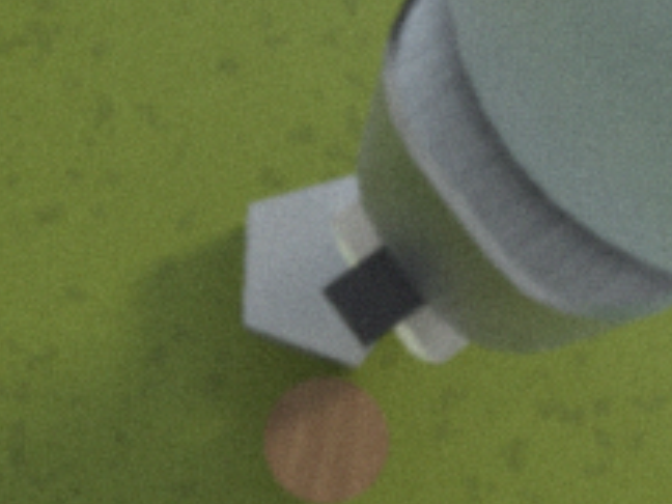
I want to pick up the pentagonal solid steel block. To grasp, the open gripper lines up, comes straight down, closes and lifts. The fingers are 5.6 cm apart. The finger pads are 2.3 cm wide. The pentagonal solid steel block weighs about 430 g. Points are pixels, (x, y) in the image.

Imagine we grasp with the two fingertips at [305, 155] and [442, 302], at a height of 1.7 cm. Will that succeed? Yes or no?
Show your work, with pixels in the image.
Way in: clear.
The fingers overlap it by 1.4 cm from their tips.
Width at the pads: 4.2 cm
Once gripped, the pads press on it about 20° from head-on.
Weight: about 430 g
Center of mass: [327, 274], 1.7 cm horizontally from the middle of where it's gripped
The pads can hold that.
Answer: Yes
